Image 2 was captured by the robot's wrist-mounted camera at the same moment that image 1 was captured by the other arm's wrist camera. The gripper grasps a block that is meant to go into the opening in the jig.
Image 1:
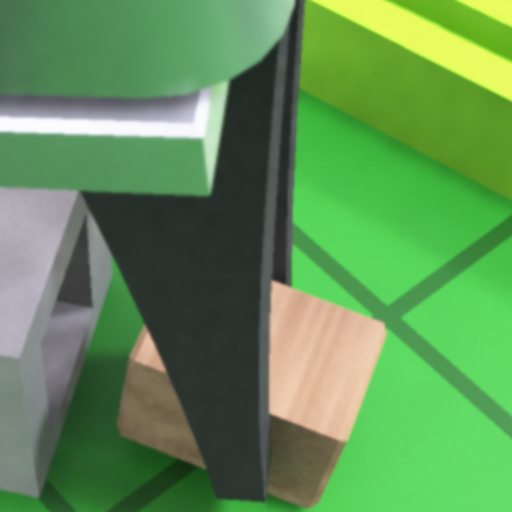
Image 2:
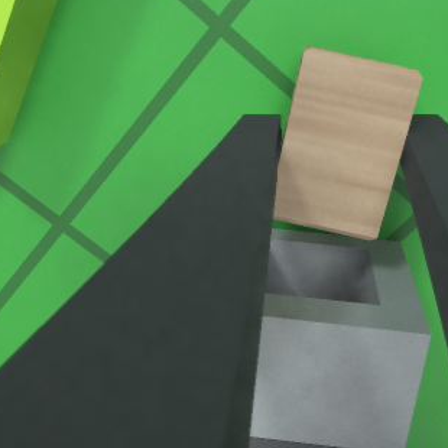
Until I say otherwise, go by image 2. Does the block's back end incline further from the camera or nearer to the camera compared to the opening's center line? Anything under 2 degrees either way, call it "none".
Further

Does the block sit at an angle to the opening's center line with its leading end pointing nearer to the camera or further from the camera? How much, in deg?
Nearer, 8 degrees

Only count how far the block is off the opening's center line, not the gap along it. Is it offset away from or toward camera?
Away

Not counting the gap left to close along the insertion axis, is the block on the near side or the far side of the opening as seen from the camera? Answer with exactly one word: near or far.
far

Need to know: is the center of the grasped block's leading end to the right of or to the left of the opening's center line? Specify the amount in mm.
Left, 1.2 mm

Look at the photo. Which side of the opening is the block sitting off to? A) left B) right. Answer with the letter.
A

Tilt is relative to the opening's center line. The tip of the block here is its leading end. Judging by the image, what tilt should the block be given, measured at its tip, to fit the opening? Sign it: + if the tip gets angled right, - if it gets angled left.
6°

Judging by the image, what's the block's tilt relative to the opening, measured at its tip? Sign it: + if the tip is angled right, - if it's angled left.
-6°
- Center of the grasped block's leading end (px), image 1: (146, 340)
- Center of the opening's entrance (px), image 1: (68, 324)
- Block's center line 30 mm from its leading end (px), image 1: (350, 419)
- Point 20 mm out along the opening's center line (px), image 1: (209, 353)
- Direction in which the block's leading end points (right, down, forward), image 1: [-0.93, -0.36, 0.09]
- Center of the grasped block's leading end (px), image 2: (318, 215)
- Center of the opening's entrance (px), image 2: (317, 268)
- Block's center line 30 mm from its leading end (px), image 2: (358, 58)
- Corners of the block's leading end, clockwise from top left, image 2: (275, 193), (359, 212), (369, 240), (271, 218)
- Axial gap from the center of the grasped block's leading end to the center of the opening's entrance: 10.8 mm
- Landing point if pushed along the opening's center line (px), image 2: (312, 264)
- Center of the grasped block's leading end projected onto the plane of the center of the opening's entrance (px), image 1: (71, 325)

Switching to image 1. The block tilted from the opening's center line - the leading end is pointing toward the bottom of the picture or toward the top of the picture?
Up

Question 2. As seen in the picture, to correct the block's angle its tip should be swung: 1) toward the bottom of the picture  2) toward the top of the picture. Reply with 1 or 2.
1

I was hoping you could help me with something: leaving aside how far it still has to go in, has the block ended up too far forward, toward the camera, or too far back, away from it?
back

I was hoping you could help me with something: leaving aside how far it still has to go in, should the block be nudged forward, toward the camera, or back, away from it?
forward
